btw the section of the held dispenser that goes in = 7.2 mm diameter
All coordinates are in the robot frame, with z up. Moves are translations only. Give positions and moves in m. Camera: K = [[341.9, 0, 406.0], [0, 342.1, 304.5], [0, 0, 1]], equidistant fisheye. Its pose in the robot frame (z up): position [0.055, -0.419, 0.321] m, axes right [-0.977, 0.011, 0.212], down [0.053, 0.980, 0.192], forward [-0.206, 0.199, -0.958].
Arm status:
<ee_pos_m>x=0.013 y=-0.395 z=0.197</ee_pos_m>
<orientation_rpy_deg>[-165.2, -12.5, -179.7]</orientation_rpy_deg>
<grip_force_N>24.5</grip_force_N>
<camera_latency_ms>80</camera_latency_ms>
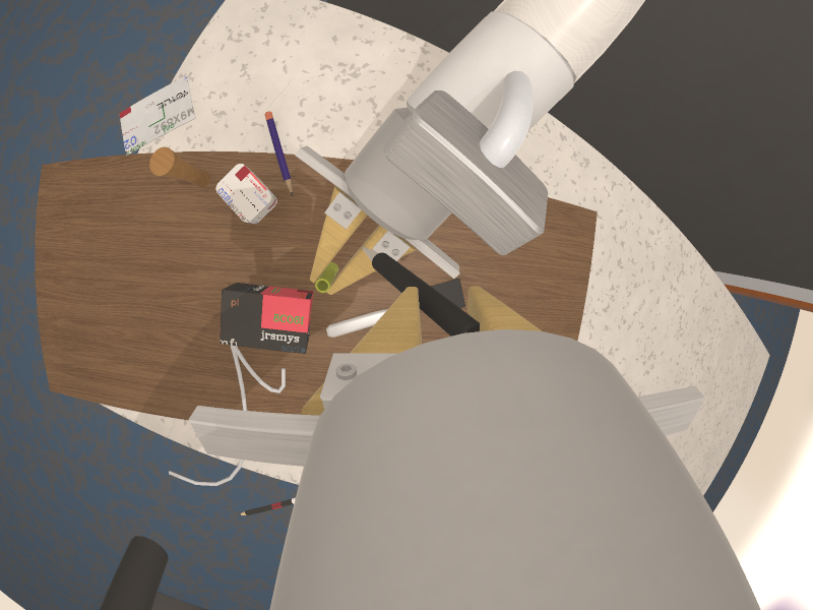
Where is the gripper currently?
x=0.013 y=-0.395 z=0.197
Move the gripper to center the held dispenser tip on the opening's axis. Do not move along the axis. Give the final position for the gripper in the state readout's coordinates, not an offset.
x=0.044 y=-0.362 z=0.181
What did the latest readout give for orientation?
[-165.2, -12.5, -179.7]
